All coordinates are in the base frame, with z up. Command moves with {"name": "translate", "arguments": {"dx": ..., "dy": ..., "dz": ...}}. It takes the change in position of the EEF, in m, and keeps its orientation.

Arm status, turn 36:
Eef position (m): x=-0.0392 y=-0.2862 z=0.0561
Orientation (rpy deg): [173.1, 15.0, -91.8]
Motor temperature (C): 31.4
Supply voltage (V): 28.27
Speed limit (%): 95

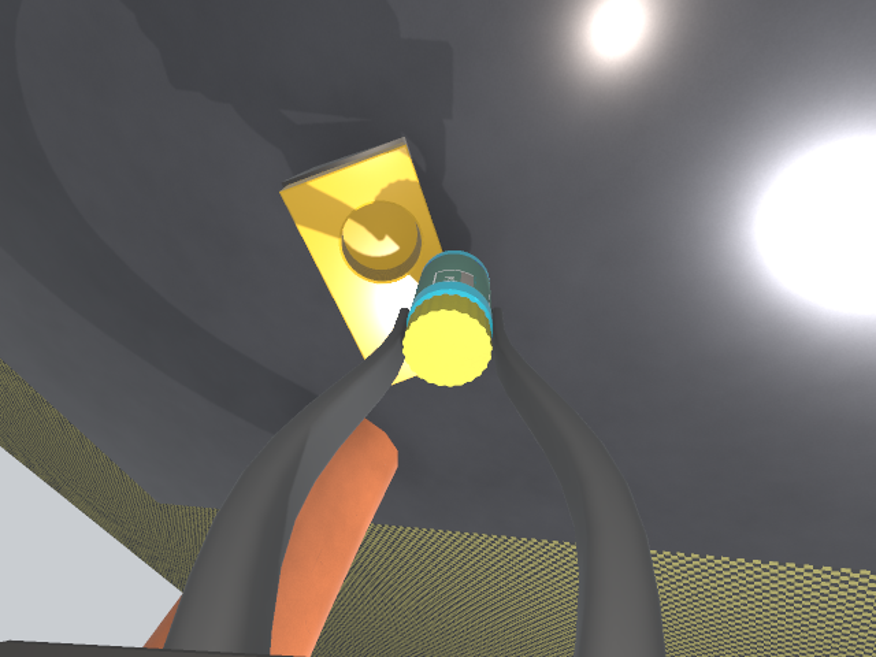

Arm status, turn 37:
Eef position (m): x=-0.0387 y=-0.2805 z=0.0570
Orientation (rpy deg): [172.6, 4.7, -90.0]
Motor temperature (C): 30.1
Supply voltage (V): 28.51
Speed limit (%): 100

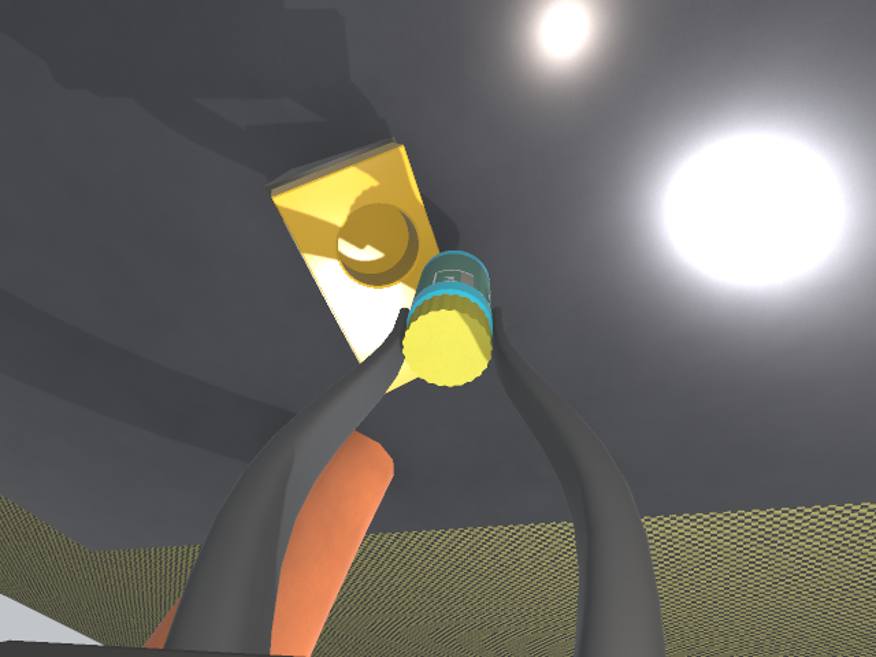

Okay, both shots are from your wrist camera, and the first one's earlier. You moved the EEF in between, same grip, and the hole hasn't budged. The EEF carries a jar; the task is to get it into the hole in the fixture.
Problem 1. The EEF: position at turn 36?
x=-0.0392 y=-0.2862 z=0.0561
